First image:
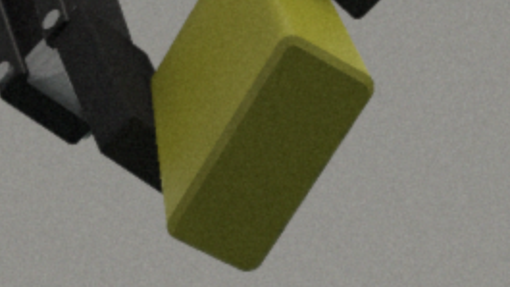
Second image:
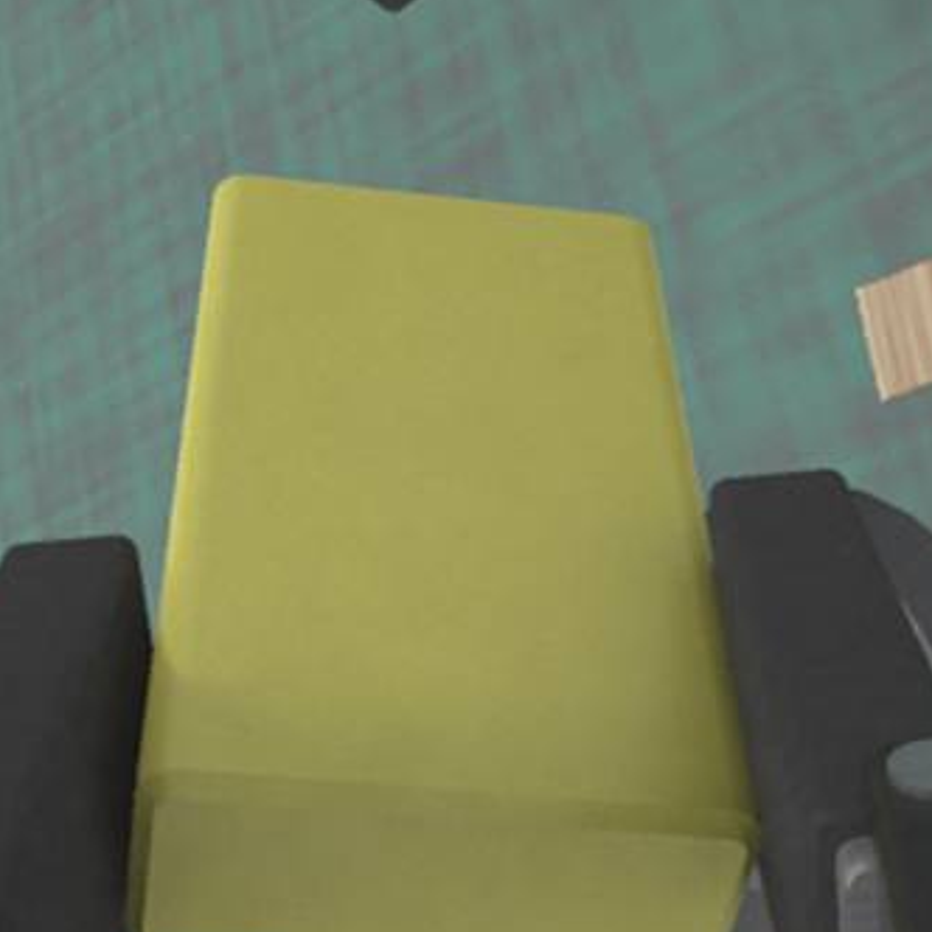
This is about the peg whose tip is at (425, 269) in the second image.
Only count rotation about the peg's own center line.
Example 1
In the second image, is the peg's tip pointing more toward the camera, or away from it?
Away
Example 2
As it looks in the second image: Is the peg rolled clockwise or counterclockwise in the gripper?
Clockwise
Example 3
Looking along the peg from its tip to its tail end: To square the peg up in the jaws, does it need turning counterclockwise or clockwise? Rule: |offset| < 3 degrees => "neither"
Clockwise
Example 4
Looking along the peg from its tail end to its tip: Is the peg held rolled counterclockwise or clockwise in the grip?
Clockwise
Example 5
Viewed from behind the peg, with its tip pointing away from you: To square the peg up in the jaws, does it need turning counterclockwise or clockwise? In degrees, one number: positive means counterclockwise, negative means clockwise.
14.0
